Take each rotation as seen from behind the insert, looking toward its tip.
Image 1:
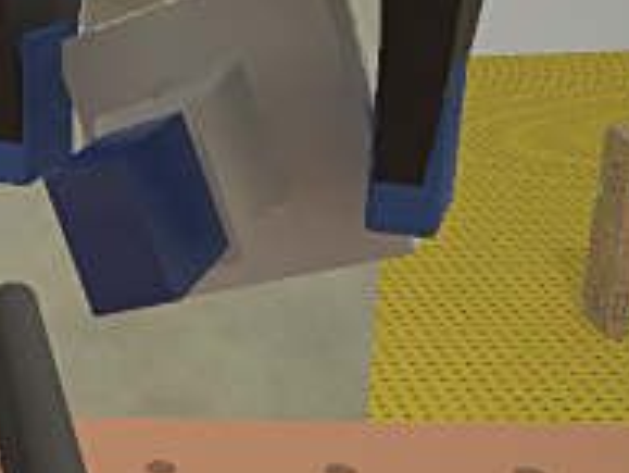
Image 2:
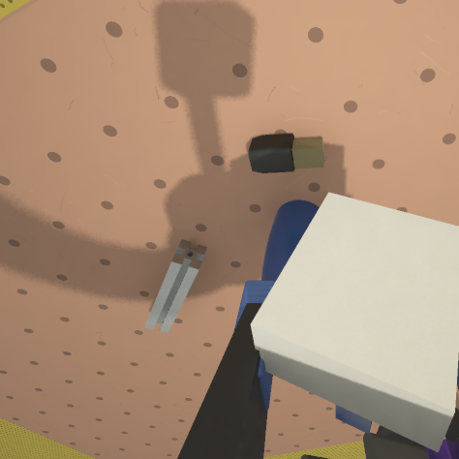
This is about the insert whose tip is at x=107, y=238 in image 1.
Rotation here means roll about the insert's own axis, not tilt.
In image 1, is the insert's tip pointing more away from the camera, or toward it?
toward
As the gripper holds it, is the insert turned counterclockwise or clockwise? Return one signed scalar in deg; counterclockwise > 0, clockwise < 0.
-22
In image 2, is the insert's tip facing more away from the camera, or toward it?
away
